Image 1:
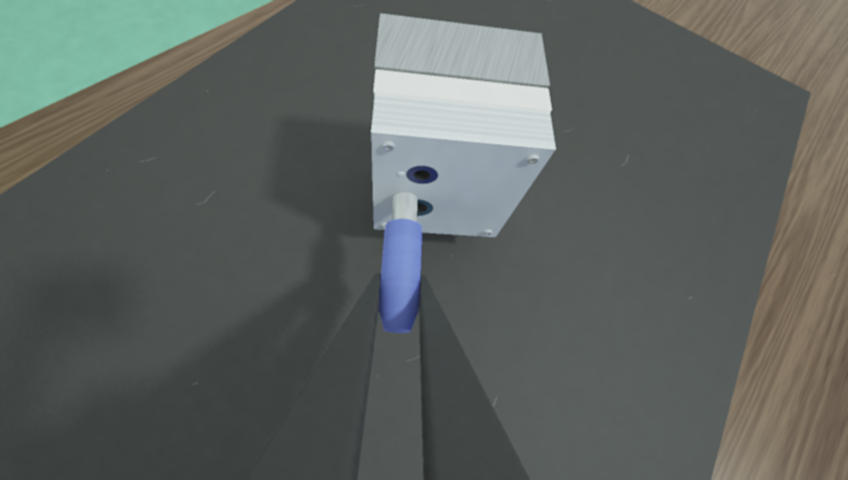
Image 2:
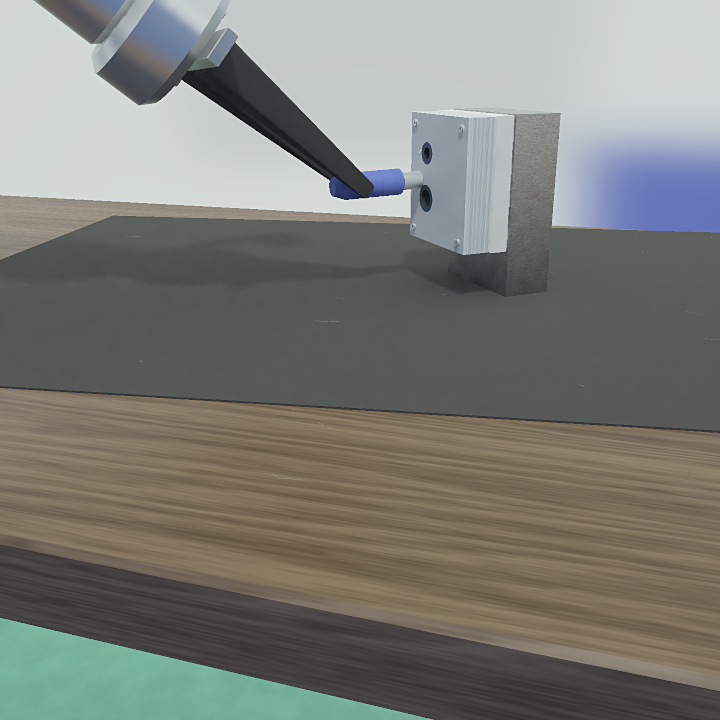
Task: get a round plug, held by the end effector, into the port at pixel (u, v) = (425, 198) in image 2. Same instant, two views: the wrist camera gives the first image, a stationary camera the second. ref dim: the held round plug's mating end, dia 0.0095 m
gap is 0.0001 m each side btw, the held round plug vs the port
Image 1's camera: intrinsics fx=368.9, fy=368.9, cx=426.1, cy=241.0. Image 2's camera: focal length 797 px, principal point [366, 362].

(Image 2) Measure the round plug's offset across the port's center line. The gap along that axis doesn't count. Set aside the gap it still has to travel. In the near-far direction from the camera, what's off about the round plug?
It's too far from the camera.

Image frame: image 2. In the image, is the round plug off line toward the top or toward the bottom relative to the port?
Toward the top

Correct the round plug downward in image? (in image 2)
Yes
